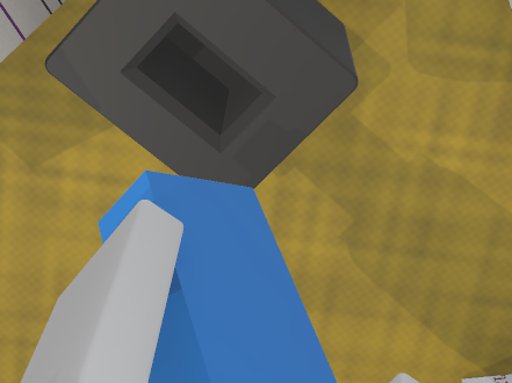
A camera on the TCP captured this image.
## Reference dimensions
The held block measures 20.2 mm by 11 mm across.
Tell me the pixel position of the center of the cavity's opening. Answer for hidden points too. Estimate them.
(198, 84)

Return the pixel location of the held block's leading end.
(178, 200)

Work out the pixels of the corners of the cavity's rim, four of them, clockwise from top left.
(176, 26), (262, 97), (219, 140), (134, 71)

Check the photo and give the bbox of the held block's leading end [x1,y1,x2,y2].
[104, 169, 245, 225]

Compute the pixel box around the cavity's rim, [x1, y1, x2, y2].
[134, 26, 262, 140]

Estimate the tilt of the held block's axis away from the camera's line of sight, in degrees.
60 deg

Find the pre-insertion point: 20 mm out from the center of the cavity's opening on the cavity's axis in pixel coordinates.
(182, 136)

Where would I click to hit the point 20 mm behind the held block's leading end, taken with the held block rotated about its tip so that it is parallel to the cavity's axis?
(151, 302)

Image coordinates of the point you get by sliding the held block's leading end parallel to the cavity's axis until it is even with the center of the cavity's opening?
(206, 94)

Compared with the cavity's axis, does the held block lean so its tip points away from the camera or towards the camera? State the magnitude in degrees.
Towards, 19 deg

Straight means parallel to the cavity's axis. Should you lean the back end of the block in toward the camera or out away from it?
toward

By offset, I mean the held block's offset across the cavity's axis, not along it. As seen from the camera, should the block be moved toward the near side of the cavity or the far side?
near

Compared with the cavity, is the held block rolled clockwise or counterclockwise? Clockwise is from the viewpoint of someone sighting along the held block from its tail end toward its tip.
Counterclockwise

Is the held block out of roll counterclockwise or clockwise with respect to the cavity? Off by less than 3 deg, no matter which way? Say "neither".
Counterclockwise

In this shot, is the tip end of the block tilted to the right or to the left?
It's tilted to the left.

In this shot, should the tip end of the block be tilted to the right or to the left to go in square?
It should be tilted to the right.

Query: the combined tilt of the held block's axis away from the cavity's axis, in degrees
35 deg
